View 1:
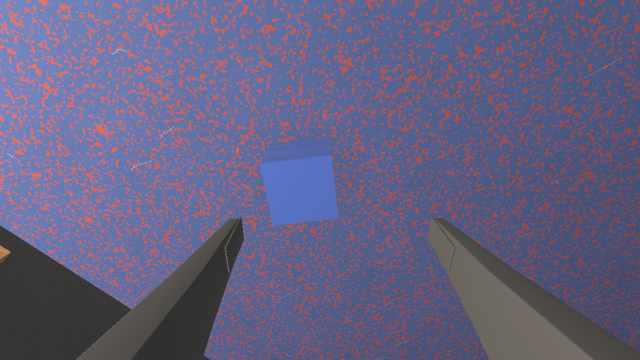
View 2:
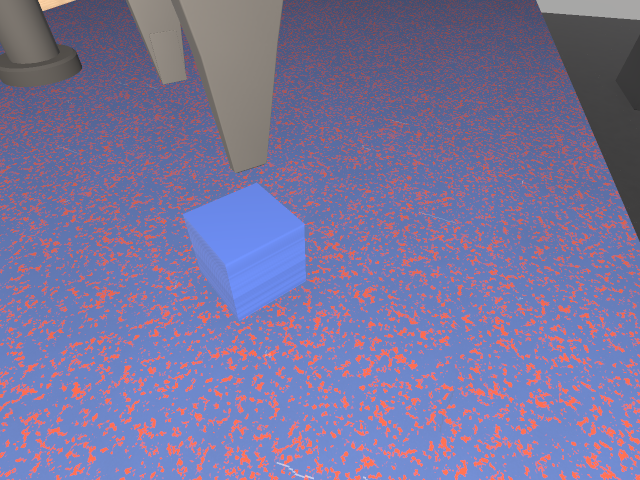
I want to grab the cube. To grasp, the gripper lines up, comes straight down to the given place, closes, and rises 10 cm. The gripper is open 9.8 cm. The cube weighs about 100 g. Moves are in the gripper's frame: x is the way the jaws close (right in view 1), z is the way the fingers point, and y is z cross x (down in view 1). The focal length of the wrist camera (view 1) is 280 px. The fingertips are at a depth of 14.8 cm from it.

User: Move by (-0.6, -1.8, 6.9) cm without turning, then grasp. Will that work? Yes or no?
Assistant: Yes

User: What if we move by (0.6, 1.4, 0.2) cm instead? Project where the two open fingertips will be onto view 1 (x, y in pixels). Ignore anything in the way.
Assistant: (256, 248) and (433, 247)

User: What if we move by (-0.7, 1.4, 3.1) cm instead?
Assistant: (245, 220) and (397, 220)

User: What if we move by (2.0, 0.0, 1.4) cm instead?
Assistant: (284, 215) and (455, 215)

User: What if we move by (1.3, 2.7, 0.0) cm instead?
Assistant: (270, 269) and (444, 268)
